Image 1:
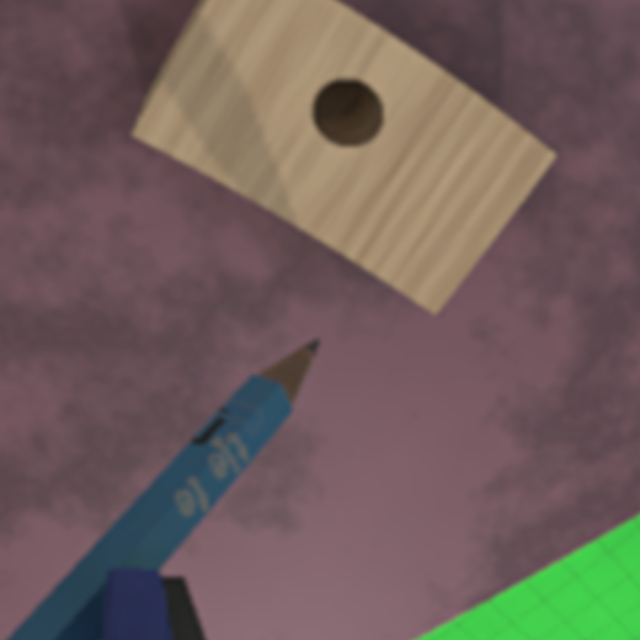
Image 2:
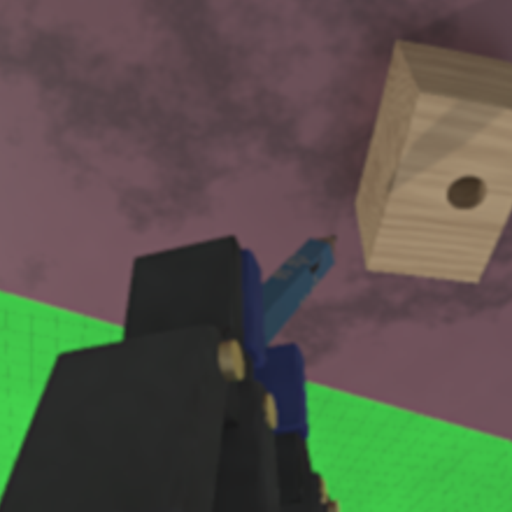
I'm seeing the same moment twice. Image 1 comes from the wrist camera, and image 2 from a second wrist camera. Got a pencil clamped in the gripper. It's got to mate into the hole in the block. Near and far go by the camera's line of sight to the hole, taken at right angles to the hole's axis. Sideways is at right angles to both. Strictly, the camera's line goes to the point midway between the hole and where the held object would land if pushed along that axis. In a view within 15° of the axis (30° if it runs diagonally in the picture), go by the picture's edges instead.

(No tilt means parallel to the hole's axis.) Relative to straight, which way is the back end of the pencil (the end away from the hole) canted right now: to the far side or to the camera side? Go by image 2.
Camera side
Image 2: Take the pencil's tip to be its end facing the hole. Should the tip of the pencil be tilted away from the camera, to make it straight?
No
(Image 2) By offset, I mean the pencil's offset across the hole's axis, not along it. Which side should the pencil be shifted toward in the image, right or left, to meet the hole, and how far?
Right, 41.6 mm
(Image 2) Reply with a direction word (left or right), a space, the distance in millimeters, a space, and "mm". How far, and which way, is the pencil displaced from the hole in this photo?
left 41.6 mm
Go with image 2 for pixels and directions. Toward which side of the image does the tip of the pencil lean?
Right
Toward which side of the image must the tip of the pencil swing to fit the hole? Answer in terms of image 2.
Left
